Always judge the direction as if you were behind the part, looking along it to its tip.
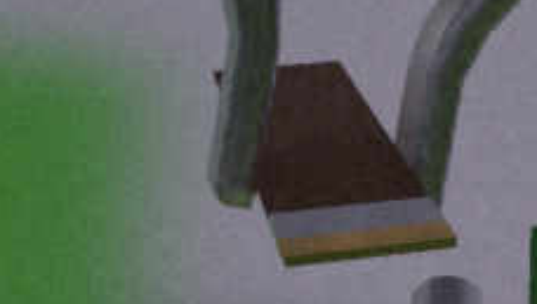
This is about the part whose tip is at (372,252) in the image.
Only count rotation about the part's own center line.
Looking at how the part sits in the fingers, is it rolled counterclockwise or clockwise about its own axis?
Clockwise
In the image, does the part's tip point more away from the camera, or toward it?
Toward
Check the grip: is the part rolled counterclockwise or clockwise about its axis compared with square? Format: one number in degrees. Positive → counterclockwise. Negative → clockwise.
-15
